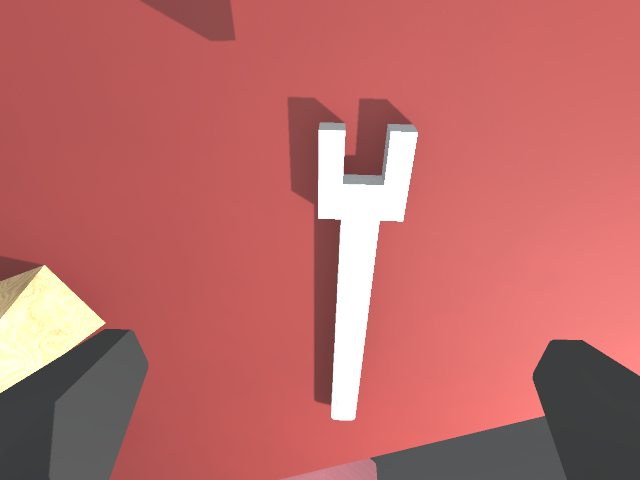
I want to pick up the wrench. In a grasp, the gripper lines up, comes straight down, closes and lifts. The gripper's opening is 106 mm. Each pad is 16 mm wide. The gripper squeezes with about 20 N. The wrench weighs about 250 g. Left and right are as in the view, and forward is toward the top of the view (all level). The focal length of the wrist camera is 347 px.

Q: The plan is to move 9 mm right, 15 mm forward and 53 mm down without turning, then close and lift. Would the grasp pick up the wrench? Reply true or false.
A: false

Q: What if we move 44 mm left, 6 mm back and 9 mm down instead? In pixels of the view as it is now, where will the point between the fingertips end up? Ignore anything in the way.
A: (190, 334)

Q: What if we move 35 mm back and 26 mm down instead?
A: (333, 354)

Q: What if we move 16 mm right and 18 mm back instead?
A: (387, 393)

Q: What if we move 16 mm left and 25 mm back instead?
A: (281, 403)

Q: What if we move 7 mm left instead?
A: (309, 351)

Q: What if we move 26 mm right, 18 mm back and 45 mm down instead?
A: (400, 289)

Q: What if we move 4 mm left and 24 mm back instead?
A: (321, 403)

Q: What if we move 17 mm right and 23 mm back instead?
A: (389, 403)
